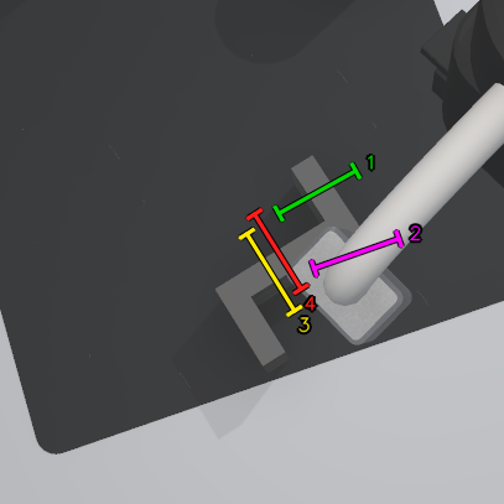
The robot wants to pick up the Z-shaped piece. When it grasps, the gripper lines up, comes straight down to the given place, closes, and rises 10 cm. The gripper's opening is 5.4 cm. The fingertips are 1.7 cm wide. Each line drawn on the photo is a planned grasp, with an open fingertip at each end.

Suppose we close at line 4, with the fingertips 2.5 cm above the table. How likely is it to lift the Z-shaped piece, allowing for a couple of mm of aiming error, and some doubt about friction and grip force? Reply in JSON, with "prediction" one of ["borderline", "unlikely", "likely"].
{"prediction": "likely"}
